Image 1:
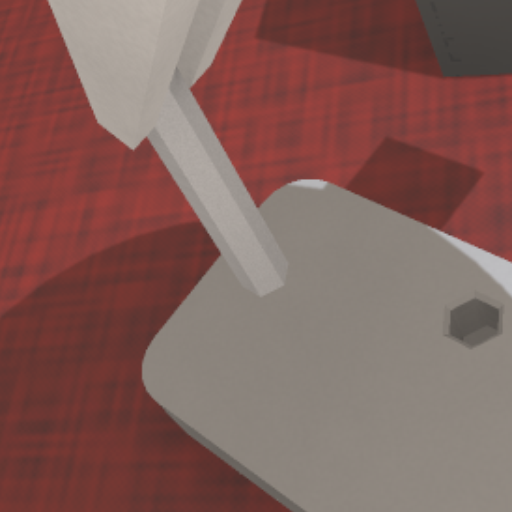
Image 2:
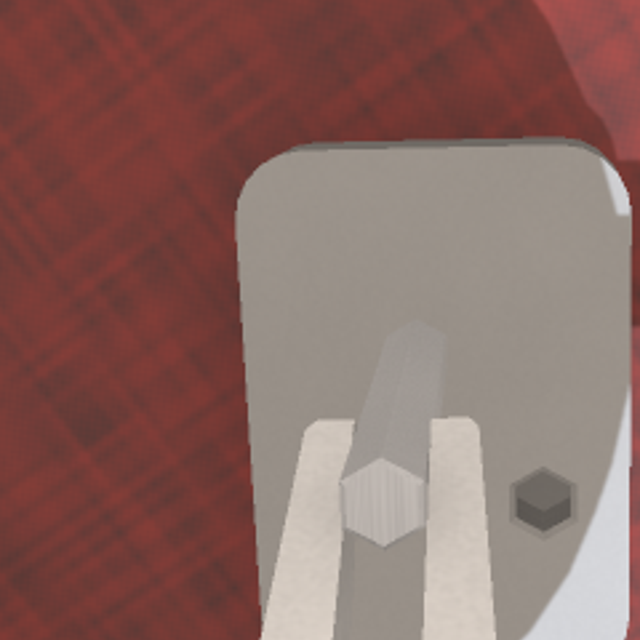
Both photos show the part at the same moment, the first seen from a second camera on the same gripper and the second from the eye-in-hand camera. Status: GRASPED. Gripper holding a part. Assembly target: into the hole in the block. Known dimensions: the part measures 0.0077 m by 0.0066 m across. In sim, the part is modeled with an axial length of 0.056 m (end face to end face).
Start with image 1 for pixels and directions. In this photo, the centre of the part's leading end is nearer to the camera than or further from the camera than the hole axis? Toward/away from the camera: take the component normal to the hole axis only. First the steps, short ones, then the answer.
Image 1: tip at (266, 276), hole at (472, 319)
Image 2: tip at (417, 351), hole at (543, 503)
Let g be the gap along the axis, d the offset away from image 1's camera, and s the offset to the right in image 1
s ≈ -23.4 mm
In image 1 it looks 16.4 mm out along the axis: 0.52 g + 0.84 d + 0.12 s = 16.4
In image 2 it looks -17.1 mm out along the axis: 0.31 g - 0.84 d + 0.45 s = -17.1
Solving: g = 15.2 mm, d = 13.4 mm
Answer: Further
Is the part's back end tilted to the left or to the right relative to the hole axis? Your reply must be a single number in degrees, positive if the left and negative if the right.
-2
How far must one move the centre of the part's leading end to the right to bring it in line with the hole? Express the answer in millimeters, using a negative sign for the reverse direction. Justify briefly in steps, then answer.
Tip at (266, 276), hole at (472, 319)
Gap along the axis ≈ 14.9 mm
Pushed straight in, it lands at (299, 325)
Its miss has a component of 153.9 px to the left
Scale that way ≈ 6.58 px/mm
Offset = 153.9 / 6.58 = 23.4 mm
Answer: 23.4
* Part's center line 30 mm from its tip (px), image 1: (190, 151)
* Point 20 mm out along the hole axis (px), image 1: (440, 245)
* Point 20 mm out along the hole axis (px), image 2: (543, 558)
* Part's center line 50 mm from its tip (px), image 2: (387, 484)
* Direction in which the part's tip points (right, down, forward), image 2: [0.03, -0.28, 0.96]
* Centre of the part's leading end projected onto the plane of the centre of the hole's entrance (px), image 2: (427, 325)
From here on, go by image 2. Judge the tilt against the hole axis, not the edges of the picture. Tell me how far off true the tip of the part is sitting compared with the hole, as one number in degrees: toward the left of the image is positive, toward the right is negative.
2°
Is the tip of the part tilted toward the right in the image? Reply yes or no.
no
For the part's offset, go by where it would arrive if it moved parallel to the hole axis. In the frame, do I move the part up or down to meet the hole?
down
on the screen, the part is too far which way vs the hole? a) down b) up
b
